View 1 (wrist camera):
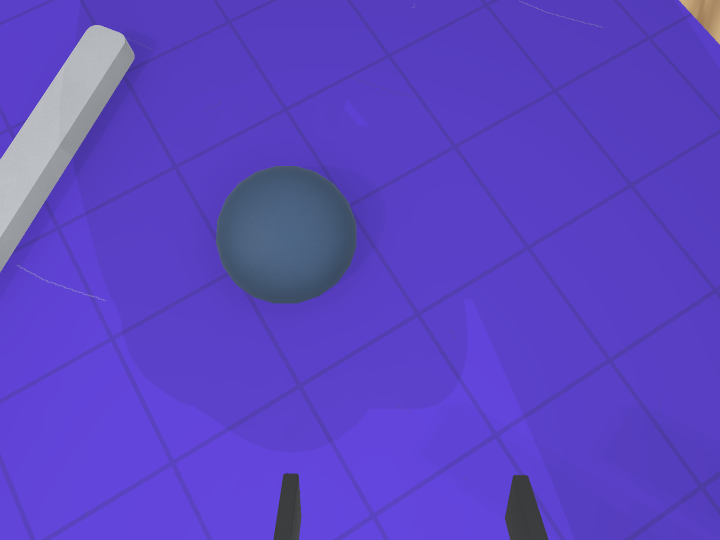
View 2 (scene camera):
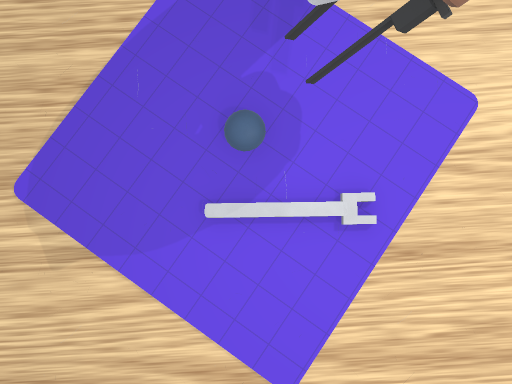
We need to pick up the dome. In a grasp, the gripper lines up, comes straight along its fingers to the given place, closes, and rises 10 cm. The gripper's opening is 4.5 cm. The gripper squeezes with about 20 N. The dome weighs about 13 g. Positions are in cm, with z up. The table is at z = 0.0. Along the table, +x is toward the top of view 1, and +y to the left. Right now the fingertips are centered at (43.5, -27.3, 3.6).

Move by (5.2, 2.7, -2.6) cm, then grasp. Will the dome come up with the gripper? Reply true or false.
false
